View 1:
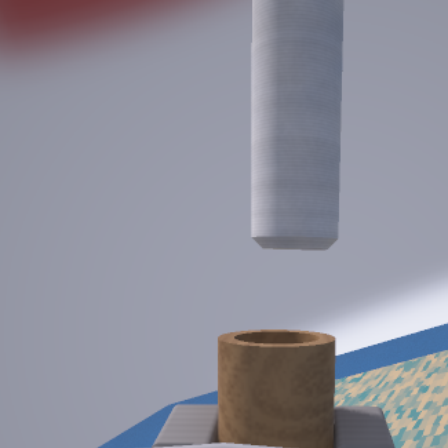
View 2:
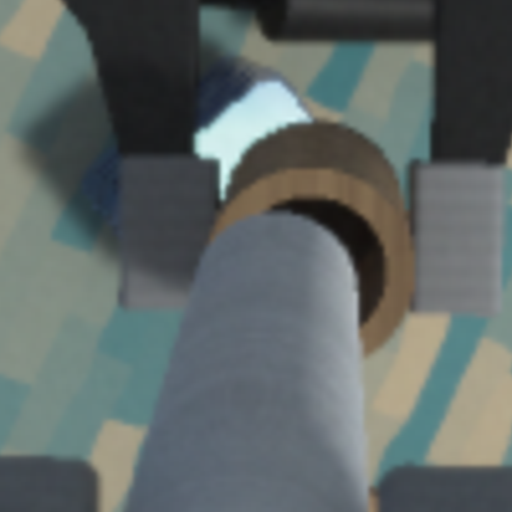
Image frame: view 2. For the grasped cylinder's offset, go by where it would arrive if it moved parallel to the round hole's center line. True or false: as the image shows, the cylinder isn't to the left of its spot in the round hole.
False
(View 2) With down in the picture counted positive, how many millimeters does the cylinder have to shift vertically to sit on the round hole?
1.9 mm
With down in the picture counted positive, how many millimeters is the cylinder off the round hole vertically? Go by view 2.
-1.9 mm
